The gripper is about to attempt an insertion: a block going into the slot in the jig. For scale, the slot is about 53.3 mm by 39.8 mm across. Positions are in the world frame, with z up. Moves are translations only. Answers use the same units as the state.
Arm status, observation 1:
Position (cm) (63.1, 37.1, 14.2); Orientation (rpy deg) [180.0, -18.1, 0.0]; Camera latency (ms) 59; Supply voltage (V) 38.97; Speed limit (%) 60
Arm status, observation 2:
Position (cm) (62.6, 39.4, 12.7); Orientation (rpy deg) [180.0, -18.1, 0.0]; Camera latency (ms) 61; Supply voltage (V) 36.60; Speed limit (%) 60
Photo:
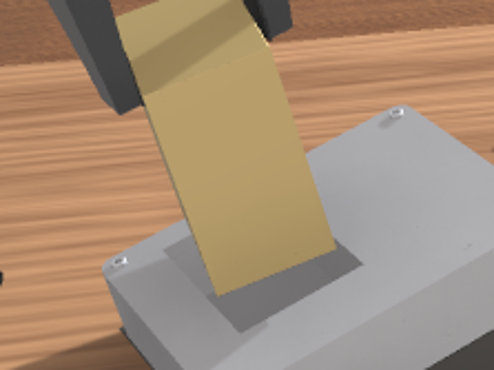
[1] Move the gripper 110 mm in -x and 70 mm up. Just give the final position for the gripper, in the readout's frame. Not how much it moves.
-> (51.6, 39.4, 19.7)
